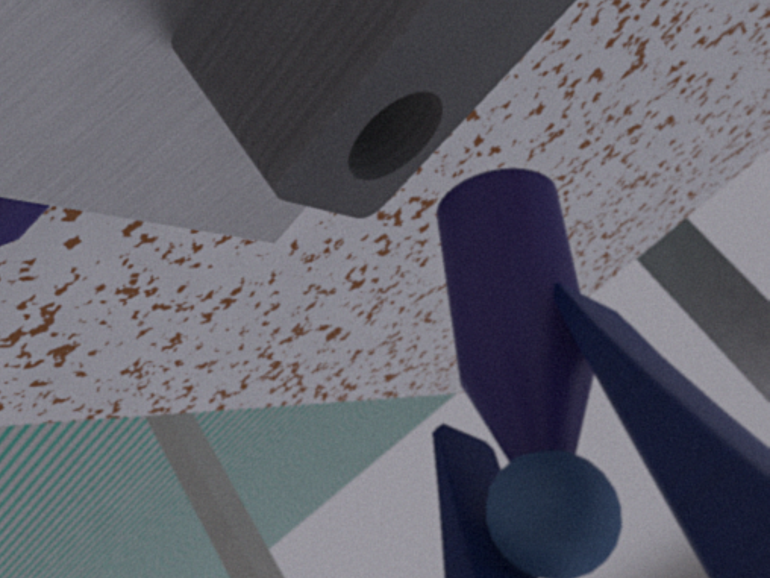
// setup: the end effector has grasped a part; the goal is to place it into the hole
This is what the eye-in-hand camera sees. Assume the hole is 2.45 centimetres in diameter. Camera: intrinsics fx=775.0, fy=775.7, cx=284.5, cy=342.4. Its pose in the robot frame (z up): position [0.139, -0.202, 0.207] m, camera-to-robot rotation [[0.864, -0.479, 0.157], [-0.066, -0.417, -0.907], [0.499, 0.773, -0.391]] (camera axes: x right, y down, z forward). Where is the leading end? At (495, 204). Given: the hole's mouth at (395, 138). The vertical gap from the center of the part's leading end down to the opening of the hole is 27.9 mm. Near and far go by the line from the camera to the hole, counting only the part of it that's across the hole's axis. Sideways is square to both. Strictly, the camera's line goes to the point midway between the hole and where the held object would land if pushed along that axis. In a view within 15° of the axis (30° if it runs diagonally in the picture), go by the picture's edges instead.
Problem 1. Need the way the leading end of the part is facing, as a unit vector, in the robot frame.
[0.47, -0.02, -0.88]
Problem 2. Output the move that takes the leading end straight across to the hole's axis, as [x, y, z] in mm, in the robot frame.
[-4.7, -5.5, 0.0]
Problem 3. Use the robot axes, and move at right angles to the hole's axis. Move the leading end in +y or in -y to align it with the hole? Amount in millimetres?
5.5 mm -y
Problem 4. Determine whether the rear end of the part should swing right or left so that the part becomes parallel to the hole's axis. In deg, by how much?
24° right
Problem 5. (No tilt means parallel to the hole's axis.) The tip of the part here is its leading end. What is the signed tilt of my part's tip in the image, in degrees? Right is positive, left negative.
24°
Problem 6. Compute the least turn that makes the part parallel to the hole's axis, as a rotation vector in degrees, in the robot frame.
[1, 28, 0]
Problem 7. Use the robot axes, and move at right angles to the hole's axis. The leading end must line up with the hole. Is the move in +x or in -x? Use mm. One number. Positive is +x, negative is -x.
-4.7
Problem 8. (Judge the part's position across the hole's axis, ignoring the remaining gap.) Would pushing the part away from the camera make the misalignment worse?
No
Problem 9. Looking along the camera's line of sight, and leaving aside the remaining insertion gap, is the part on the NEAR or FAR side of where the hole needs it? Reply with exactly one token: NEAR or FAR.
NEAR
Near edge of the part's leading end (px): (479, 173)
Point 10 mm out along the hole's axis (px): (421, 169)
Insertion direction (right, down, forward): [-0.50, -0.77, 0.39]
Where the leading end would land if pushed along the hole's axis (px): (415, 111)
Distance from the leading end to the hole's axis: 7.2 mm
